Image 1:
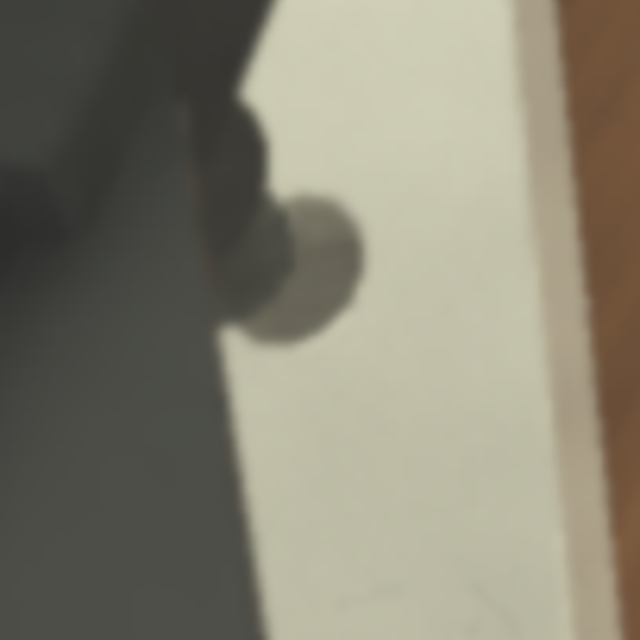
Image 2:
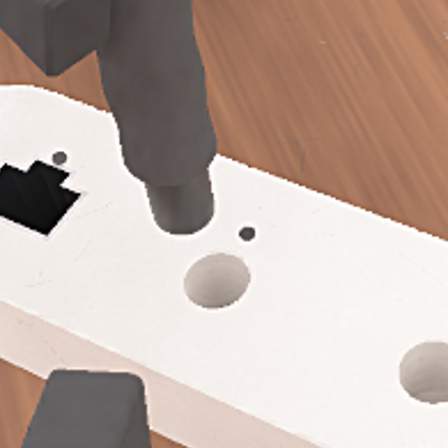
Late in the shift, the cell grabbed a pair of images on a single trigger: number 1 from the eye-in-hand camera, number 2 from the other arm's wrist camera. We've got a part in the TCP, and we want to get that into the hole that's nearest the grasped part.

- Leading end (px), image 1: x=227, y=259
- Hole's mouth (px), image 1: x=290, y=267
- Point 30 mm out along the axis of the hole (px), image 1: x=114, y=115
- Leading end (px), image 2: x=184, y=210
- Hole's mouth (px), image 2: x=216, y=278
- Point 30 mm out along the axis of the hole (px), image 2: x=167, y=107
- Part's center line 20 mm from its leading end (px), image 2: x=157, y=95
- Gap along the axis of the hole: 11.8 mm
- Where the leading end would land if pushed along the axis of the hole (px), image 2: x=202, y=271
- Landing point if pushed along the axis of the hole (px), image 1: x=288, y=308
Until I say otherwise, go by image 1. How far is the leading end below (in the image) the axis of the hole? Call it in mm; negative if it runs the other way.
2.1
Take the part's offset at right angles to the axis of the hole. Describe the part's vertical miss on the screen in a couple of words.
Too far down
